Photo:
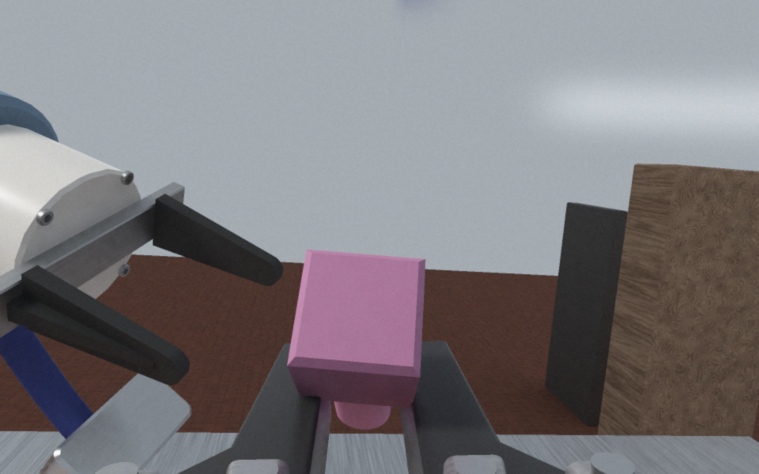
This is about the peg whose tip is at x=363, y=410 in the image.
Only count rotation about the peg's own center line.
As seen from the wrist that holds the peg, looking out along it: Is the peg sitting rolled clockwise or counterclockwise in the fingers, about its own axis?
clockwise
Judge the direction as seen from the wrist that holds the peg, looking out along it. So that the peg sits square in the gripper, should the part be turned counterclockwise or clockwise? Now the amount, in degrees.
counterclockwise, 6°
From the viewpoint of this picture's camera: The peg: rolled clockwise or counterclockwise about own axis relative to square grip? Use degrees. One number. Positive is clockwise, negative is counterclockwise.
6
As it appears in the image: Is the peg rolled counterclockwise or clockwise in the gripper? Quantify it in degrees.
clockwise, 6°
